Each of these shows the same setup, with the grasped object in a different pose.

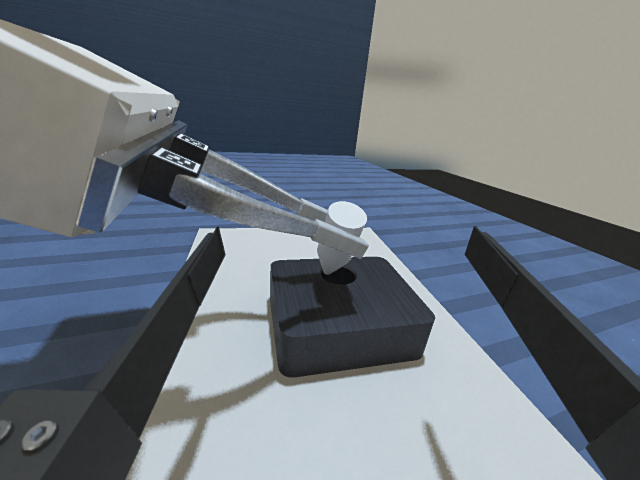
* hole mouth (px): (338, 273)
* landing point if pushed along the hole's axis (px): (326, 274)
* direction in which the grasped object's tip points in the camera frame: [-0.20, 0.68, 0.70]

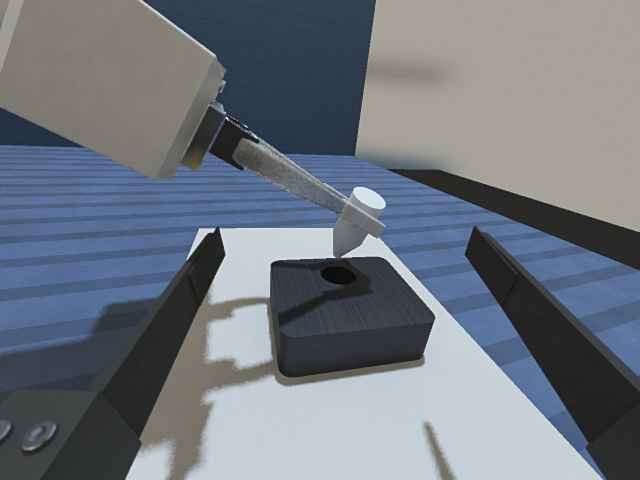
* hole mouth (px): (338, 273)
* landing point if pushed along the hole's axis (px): (335, 263)
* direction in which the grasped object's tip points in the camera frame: [-0.35, 0.72, 0.60]
